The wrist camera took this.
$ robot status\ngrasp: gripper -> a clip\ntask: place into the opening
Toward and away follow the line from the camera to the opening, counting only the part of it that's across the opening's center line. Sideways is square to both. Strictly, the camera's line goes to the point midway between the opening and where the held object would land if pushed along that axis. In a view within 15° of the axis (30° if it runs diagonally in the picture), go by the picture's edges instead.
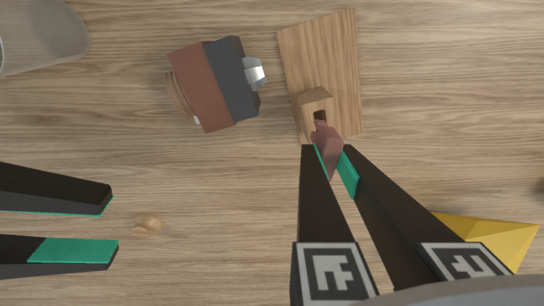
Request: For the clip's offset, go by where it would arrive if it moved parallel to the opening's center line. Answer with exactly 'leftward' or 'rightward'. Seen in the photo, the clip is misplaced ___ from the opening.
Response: leftward

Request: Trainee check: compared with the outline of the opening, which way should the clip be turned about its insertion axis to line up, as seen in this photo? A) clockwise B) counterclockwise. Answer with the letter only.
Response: B

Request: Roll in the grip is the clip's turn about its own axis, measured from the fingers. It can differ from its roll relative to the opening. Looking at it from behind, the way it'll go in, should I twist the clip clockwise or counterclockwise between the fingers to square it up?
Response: counterclockwise

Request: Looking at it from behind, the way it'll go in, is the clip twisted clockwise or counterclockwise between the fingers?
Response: clockwise
